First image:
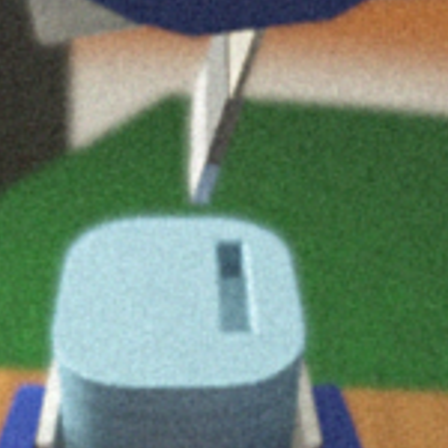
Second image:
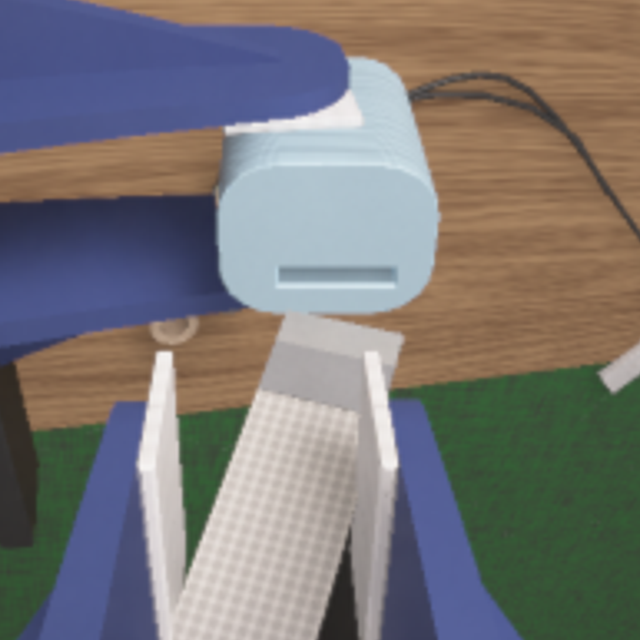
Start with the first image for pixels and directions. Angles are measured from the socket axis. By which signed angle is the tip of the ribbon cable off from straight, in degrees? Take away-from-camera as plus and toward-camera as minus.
+17°

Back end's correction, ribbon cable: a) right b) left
b

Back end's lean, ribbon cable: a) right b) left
a

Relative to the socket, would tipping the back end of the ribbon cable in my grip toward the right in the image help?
No

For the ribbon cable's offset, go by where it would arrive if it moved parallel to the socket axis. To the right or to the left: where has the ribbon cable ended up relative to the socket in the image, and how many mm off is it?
To the left, 3 mm

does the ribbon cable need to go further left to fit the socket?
no

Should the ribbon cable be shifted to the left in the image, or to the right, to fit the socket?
It should be shifted to the right.
